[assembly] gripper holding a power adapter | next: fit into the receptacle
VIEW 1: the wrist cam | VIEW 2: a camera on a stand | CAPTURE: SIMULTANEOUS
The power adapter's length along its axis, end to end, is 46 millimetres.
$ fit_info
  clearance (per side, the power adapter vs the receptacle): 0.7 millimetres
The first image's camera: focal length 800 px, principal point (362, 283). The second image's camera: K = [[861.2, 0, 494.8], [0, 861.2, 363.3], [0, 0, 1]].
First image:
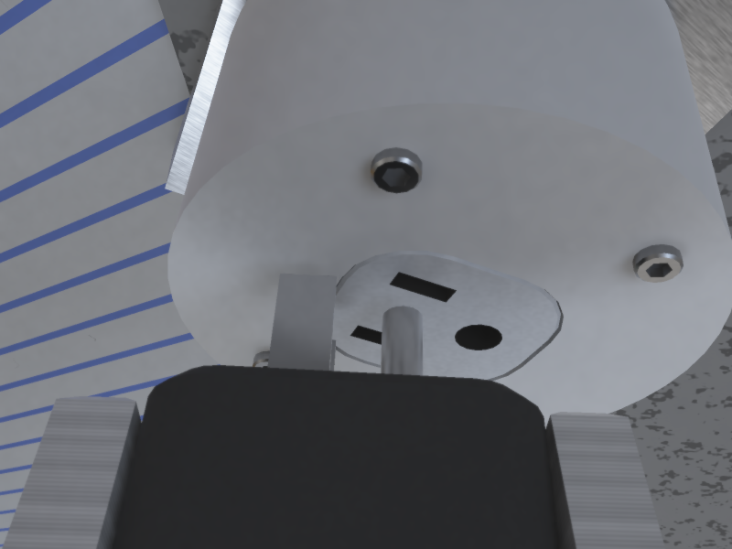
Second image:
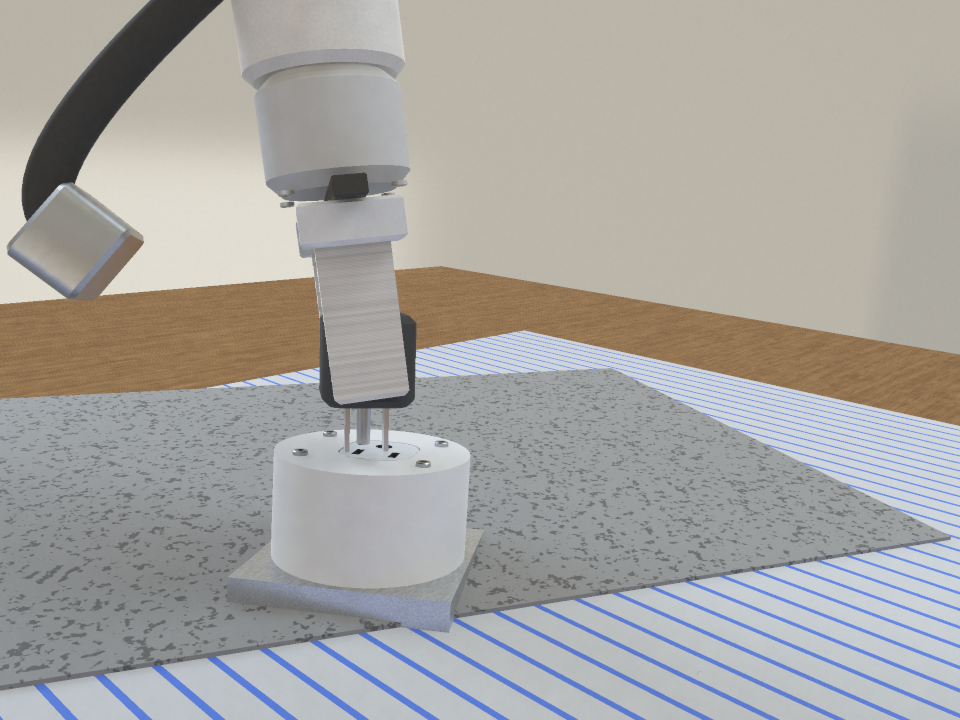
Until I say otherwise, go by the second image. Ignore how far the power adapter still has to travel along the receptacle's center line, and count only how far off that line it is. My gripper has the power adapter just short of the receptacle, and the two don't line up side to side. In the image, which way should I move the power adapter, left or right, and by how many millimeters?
Right, 5 mm
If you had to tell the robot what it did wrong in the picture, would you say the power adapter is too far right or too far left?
I'd say it's too far left.
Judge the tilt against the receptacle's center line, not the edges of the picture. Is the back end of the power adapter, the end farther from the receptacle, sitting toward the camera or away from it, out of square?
Away from it
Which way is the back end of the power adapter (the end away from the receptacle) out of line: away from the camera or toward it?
Away from the camera
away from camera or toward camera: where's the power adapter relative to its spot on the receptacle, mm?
toward camera, 11 mm
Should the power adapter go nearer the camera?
No
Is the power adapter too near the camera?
Yes
